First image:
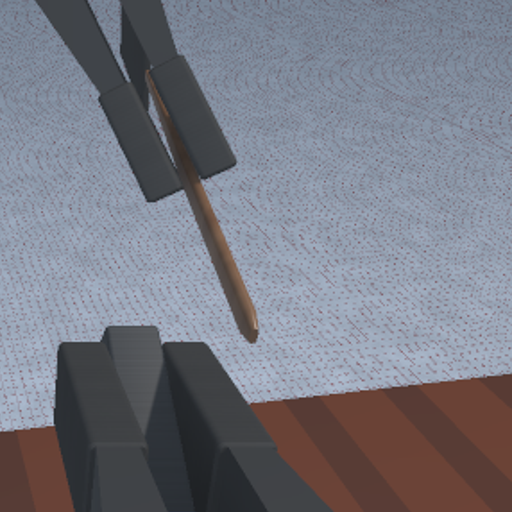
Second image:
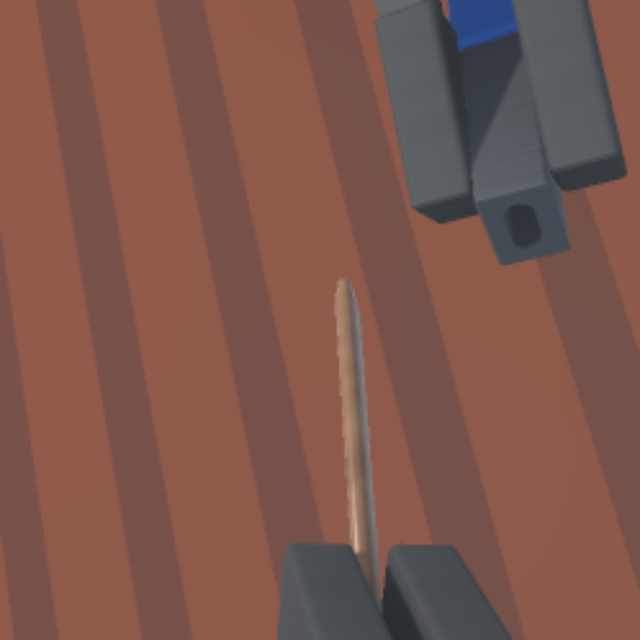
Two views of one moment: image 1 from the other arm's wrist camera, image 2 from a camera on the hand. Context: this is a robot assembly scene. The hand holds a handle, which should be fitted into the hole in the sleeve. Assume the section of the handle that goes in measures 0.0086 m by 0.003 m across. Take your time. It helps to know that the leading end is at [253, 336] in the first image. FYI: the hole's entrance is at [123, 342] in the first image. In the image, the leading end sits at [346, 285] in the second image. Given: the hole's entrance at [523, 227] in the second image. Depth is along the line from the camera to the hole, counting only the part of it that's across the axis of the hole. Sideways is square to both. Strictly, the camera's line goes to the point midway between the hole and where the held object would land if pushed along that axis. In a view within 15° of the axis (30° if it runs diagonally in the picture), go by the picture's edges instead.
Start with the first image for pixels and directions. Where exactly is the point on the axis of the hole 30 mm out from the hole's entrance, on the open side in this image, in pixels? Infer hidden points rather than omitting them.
[104, 227]

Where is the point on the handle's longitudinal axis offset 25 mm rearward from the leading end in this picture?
[219, 253]

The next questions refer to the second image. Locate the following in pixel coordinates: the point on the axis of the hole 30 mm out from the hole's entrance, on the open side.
[543, 388]

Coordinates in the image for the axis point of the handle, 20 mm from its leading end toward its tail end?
[353, 395]

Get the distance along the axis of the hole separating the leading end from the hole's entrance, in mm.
2

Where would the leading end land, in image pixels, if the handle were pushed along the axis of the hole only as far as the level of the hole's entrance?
[346, 276]

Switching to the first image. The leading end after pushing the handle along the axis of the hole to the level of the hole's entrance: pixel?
[256, 345]

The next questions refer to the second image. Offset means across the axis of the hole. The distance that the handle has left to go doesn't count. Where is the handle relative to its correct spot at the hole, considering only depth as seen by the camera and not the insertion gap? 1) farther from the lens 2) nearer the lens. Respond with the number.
1

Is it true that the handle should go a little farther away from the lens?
No

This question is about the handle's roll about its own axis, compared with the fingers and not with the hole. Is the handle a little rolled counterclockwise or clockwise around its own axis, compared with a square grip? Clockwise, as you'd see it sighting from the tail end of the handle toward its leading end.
Counterclockwise

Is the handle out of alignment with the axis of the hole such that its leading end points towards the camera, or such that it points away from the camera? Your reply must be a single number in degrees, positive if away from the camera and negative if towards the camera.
-11

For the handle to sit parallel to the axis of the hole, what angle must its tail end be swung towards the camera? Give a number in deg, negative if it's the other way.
+11

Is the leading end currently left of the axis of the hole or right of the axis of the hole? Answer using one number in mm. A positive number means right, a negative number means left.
-28

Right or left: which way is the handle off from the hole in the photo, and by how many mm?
Left, 28 mm

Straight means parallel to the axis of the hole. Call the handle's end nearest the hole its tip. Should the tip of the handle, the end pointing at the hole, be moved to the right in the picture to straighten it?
Yes

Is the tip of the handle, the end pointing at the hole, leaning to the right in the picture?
No

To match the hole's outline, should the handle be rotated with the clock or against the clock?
against

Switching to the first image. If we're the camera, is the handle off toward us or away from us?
away from us

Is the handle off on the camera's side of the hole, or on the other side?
the other side
